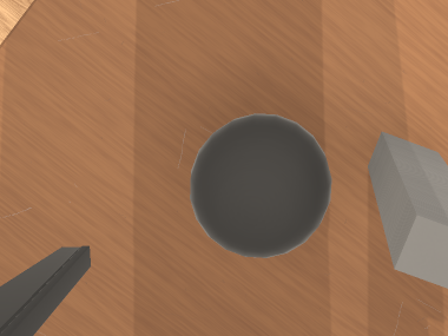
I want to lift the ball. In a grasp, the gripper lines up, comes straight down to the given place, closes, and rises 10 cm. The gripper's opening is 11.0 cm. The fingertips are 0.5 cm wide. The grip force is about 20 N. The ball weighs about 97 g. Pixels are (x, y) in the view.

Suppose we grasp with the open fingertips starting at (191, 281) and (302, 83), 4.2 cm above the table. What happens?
It's held firmly, and lifts cleanly.
